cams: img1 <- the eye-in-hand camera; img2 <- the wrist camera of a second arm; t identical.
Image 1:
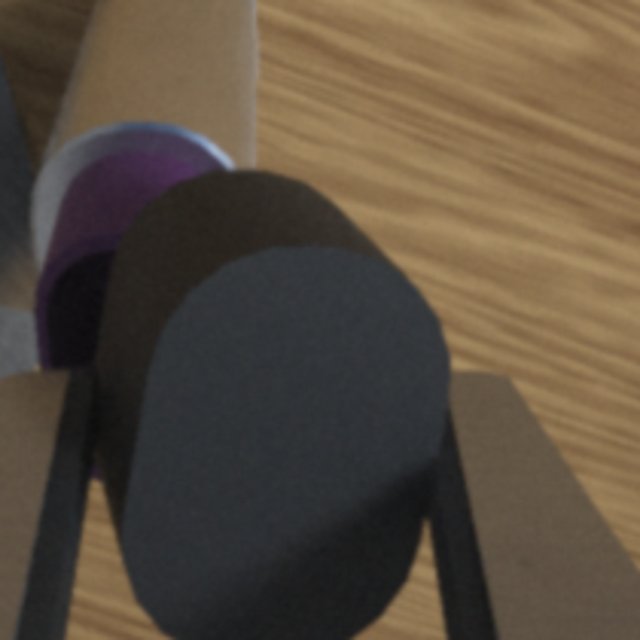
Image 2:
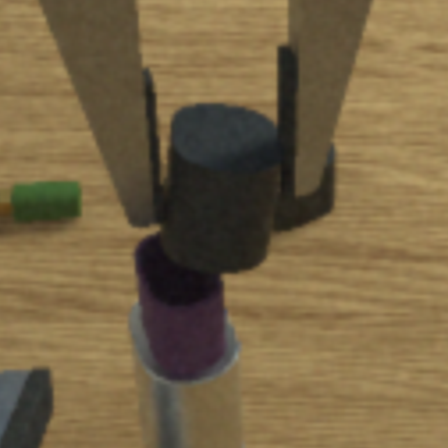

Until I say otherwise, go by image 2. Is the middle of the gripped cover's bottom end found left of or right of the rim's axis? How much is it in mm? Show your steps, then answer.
Leading end at x=213, y=233, rim at x=177, y=268
Gap along the axis ≈ 4.3 mm
Pushed straight on, it lands at x=213, y=247
Its miss has a component of 37.4 px right
Scale that way ≈ 4.53 px/mm
Offset = 37.4 / 4.53 = 8.3 mm
Answer: right, 8.3 mm
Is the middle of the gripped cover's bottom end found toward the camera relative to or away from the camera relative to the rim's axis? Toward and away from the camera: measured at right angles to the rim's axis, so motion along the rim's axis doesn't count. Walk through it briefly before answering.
Image 2: leading end at x=213, y=233, rim at x=177, y=268
Image 1: leading end at x=227, y=347, rim at x=129, y=363
Let g be the gap along the axis, d the offset away from image 2's camera, and s the offset to the right in image 2
s ≈ 8.3 mm
In image 2 it looks 6.8 mm out along the axis: 0.73 g + 0.69 d - 0.02 s = 6.8
In image 1 it looks -2.5 mm out along the axis: 0.5 g - 0.87 d + 0.03 s = -2.5
Solving: g = 4.2 mm, d = 5.6 mm
Answer: away
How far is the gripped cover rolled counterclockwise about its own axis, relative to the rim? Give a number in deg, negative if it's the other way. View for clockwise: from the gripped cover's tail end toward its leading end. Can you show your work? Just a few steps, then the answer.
Across its leading end, its midline runs from x=160, y=230 to x=265, y=237
Matched to the rim, that would run from x=162, y=236 to x=262, y=230
So it's rolled about 13° clockwise
Answer: -13
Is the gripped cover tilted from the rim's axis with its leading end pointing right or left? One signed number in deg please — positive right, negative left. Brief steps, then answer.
Leading end at x=213, y=233
20 mm back along its center line: x=224, y=153
If it were straight, that would be at x=209, y=163
The difference has a component of 16.4 px right
At about 4.7 px/mm, that's 16.4 / 4.7 = 3.5 mm
Its tail end leans asin(3.5 / 20) = 10° that way, so its leading end points left
Answer: -10
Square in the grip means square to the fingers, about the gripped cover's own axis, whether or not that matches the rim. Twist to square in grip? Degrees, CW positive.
-10°
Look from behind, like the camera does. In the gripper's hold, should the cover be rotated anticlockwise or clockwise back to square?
It should be rotated anticlockwise by 10 degrees.
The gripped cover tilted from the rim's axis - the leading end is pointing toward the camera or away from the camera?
toward
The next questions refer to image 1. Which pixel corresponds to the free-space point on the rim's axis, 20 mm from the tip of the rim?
x=110, y=487
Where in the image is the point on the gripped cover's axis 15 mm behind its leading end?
x=262, y=411
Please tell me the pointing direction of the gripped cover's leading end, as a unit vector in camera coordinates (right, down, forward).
[-0.20, -0.15, 0.97]
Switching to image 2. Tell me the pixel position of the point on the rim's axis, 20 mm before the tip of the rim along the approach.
x=172, y=198
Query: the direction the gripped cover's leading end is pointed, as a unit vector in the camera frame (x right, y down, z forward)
[-0.15, 0.90, 0.41]
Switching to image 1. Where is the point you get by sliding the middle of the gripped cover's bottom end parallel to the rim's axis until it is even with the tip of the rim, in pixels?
x=228, y=325
